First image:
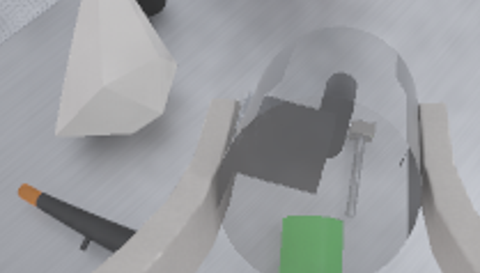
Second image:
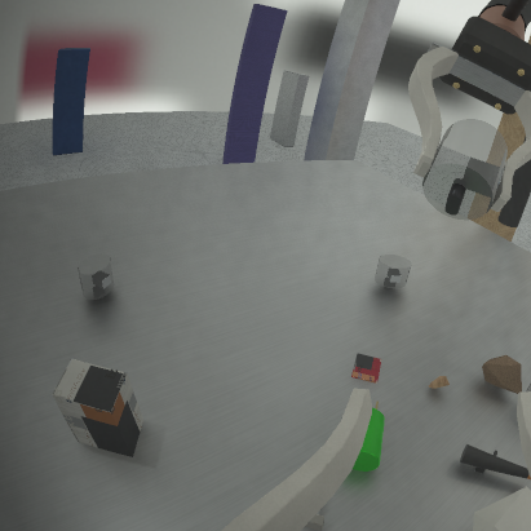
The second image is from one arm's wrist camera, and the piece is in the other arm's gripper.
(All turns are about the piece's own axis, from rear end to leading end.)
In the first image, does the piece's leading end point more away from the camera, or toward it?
Away
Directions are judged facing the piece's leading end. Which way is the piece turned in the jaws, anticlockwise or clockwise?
Anticlockwise
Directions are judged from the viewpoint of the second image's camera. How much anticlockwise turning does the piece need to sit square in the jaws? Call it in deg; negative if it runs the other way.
-14
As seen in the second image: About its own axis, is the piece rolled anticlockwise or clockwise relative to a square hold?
Anticlockwise
